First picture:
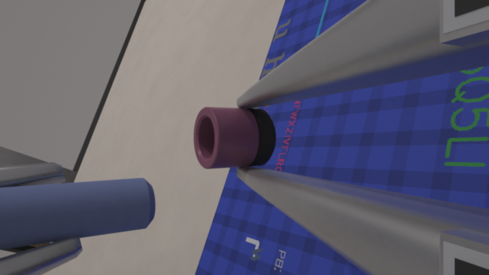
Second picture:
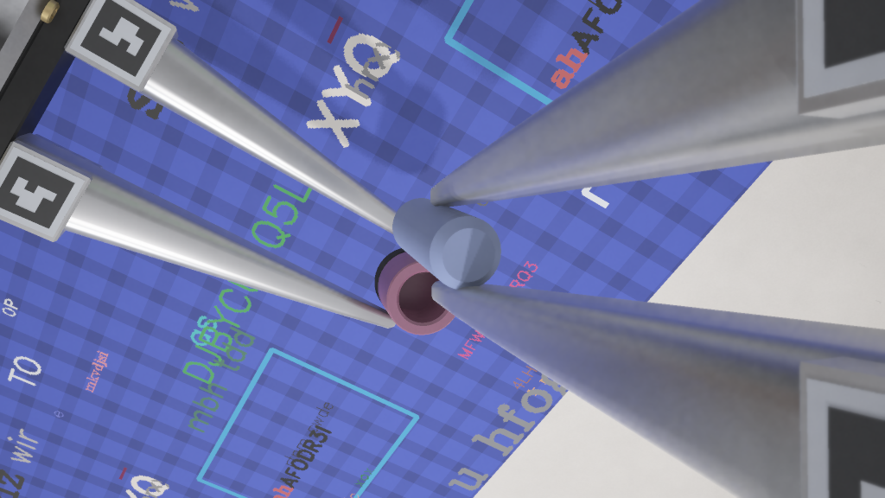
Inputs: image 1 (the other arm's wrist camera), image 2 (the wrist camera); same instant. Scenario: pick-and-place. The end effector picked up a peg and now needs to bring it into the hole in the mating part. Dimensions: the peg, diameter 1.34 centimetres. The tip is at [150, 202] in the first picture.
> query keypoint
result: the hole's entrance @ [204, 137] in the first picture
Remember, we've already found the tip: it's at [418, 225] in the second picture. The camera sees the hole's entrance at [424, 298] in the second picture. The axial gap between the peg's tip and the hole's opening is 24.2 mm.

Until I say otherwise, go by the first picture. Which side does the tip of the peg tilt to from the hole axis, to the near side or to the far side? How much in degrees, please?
0°
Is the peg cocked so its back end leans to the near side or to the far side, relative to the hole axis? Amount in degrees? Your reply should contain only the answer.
0°
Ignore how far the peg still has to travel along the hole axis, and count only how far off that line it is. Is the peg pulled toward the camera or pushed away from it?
pulled
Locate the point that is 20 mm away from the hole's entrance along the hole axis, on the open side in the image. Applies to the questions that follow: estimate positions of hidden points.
[147, 138]
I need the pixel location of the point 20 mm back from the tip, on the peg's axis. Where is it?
[66, 211]
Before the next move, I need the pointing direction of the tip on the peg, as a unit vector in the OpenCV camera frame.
[0.86, -0.01, 0.50]
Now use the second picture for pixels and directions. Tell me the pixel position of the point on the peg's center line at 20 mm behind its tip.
[440, 238]
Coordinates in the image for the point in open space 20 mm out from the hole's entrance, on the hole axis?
[443, 317]
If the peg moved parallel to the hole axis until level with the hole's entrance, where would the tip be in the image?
[399, 213]
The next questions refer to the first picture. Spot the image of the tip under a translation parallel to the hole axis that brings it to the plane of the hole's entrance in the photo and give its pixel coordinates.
[230, 193]
